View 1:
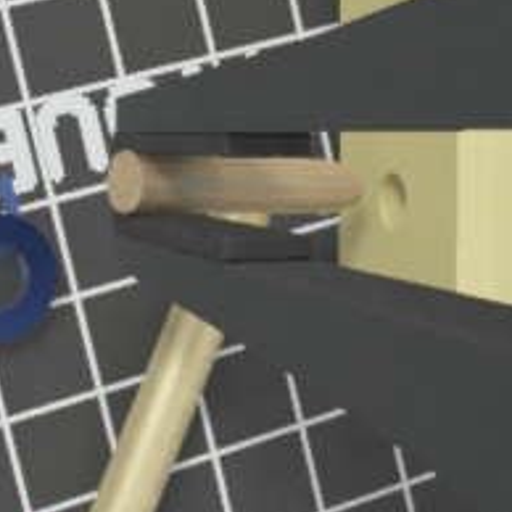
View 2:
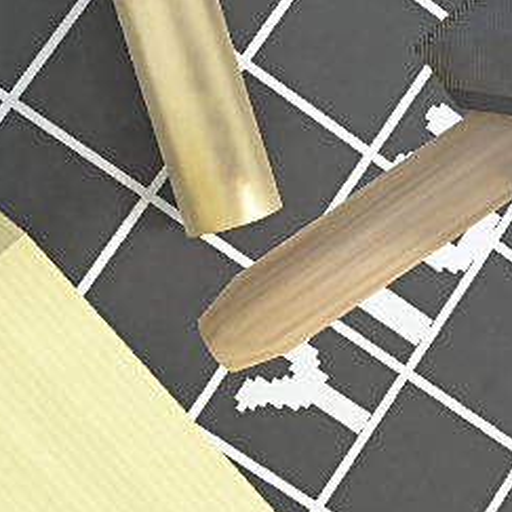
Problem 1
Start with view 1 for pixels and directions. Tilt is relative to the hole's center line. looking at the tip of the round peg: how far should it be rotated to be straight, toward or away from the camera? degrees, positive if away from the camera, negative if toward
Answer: -22°
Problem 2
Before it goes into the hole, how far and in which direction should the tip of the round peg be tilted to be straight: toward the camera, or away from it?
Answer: 22° toward the camera
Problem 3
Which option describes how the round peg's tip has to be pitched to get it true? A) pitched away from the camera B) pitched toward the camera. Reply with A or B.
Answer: B
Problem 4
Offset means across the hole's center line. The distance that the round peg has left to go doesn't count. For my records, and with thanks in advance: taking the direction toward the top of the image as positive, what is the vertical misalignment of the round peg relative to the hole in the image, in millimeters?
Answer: +2 mm
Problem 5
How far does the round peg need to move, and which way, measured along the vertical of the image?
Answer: 2 mm toward the bottom
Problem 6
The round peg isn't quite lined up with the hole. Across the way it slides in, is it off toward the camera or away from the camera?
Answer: away
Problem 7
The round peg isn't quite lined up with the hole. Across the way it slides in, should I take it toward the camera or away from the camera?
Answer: toward
